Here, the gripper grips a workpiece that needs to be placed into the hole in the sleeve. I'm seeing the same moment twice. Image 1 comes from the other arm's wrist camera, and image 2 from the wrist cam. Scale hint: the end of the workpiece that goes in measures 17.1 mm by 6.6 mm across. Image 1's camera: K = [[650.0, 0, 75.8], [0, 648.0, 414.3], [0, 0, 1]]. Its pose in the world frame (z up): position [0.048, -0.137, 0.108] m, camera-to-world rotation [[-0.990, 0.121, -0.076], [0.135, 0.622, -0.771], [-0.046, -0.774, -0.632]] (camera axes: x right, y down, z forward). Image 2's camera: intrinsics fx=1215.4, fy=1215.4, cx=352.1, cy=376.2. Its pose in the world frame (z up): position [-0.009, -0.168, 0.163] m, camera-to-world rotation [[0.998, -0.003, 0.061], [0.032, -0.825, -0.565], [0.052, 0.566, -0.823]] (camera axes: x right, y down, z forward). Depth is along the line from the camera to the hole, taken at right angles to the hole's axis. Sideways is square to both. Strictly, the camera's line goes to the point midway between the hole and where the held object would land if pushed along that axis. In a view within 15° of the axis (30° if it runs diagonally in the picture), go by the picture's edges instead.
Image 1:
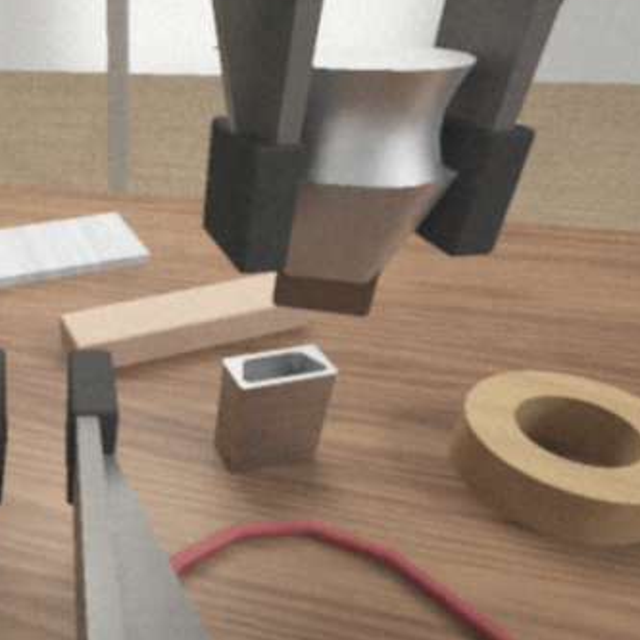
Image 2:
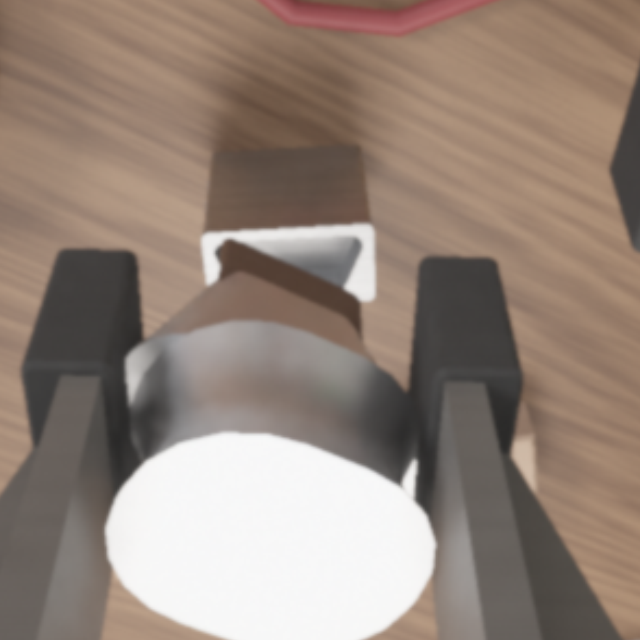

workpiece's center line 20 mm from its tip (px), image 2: (277, 397)
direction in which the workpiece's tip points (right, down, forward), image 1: [0.03, 0.81, 0.59]
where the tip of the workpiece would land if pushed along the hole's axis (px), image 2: (280, 205)
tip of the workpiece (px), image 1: (319, 304)

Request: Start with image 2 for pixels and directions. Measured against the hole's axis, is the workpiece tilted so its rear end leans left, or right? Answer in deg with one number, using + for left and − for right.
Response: 1
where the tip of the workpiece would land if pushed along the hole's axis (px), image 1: (301, 389)
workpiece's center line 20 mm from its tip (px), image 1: (342, 196)
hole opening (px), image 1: (279, 365)
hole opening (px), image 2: (290, 267)

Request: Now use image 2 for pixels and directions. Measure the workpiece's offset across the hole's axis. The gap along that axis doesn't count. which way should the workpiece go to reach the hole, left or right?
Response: right

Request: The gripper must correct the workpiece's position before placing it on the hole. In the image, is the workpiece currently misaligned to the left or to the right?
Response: To the left

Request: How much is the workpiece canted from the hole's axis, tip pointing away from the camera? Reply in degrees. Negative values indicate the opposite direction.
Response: -3

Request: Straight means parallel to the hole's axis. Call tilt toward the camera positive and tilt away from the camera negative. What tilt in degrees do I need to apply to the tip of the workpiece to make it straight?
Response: -3°

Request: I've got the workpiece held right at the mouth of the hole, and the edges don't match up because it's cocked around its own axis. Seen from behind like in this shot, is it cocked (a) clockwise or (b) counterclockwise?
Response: a

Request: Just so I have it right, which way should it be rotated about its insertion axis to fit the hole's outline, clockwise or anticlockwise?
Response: Anticlockwise

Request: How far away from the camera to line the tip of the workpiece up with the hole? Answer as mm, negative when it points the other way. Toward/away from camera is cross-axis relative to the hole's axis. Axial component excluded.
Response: 8.9
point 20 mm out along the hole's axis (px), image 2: (291, 352)
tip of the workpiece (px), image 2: (281, 286)
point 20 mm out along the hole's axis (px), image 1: (294, 282)
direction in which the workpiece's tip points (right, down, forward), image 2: [-0.03, -0.61, 0.79]

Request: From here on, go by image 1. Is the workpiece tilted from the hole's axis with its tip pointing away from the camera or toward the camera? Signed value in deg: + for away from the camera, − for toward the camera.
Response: -3

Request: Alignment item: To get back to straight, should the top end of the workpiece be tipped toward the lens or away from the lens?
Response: The top end should be tipped 3° toward the lens.

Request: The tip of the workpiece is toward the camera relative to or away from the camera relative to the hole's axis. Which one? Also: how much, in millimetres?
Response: 7.3 mm toward

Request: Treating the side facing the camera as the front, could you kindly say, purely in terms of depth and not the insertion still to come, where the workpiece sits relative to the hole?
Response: In front of it
